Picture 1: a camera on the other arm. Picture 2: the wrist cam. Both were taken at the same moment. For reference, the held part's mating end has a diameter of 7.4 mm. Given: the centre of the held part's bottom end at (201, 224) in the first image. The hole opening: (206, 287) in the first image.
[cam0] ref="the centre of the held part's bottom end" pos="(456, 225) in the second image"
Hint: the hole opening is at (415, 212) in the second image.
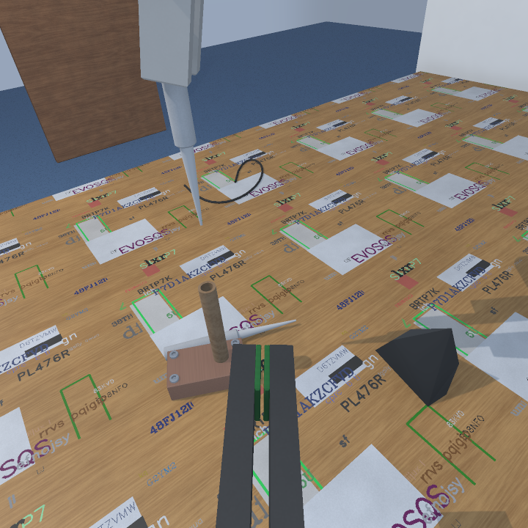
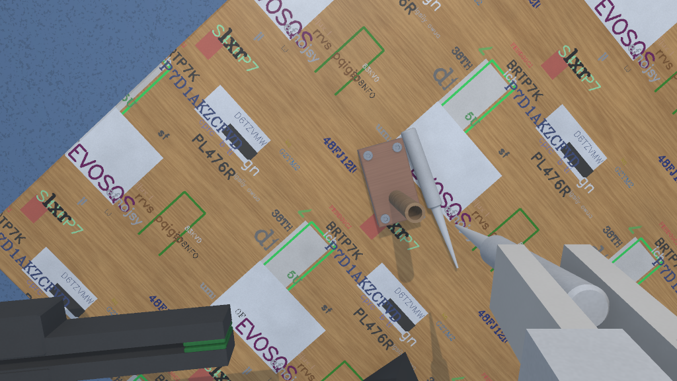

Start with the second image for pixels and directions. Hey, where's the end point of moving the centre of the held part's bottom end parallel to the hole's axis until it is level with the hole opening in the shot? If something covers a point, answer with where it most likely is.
(437, 213)
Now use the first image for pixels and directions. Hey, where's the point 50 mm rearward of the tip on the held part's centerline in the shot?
(186, 145)
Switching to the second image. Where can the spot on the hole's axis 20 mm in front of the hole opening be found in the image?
(422, 218)
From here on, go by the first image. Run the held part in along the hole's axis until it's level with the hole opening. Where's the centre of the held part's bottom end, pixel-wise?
(210, 274)
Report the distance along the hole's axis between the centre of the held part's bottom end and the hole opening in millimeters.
39.4 mm
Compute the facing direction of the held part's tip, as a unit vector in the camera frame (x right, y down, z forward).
[0.06, 0.78, 0.62]
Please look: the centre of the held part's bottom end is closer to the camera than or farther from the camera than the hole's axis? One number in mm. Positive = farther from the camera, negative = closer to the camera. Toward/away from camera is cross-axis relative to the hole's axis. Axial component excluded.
11.6
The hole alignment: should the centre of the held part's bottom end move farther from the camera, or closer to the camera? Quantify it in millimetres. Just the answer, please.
Closer, 11.6 mm
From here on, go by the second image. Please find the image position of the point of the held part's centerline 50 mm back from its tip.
(494, 249)
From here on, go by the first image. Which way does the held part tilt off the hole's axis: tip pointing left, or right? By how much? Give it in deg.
0.0°
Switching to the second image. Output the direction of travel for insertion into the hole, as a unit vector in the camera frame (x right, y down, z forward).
[-0.02, -0.10, 0.99]
